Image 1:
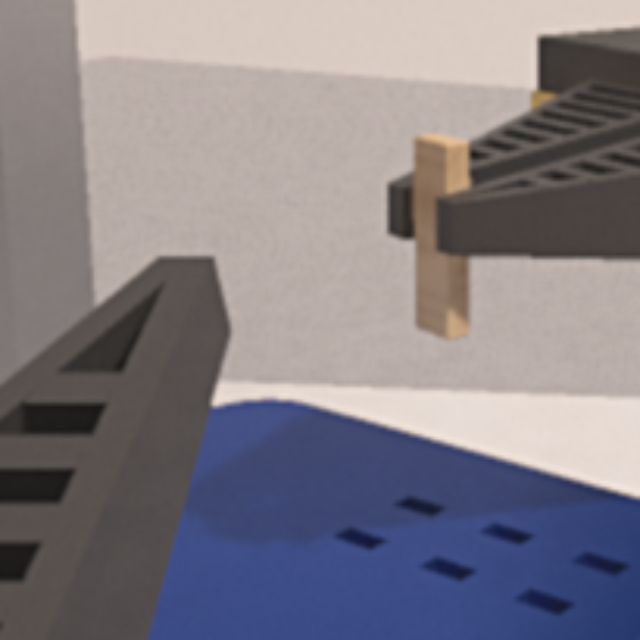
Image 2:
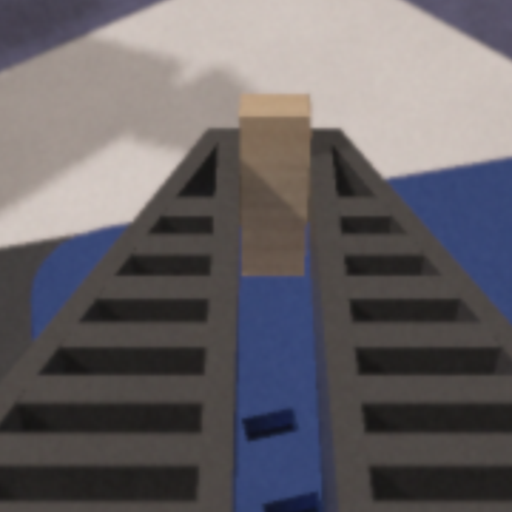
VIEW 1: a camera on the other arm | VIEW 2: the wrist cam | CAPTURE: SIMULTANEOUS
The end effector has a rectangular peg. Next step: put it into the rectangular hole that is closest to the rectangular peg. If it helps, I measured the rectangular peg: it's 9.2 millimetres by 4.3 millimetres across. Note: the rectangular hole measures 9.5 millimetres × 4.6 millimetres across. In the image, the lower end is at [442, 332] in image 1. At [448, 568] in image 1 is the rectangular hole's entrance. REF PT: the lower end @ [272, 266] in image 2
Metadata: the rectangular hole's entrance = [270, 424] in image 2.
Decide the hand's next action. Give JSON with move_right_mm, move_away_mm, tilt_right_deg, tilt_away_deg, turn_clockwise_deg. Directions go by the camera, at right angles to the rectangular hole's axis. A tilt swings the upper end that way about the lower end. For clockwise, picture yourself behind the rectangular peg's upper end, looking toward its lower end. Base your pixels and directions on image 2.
{"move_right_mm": 0.0, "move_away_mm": 0.0, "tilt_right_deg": 0, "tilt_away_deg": 1, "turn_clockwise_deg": -13}
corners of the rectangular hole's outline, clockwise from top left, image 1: [418, 566], [436, 556], [478, 570], [460, 581]
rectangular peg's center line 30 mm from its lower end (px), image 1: [441, 152]
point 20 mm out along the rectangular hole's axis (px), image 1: [445, 456]
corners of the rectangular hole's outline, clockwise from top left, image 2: [241, 418], [293, 407], [299, 430], [247, 442]
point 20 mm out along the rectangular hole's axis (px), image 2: [271, 354]
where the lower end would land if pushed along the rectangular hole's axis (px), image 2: [270, 424]
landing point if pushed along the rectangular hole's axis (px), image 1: [448, 568]

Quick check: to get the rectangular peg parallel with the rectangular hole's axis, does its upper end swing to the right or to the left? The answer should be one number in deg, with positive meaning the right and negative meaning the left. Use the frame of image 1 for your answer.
-1

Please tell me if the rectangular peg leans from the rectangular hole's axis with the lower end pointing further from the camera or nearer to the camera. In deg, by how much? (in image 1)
nearer, 1 degree
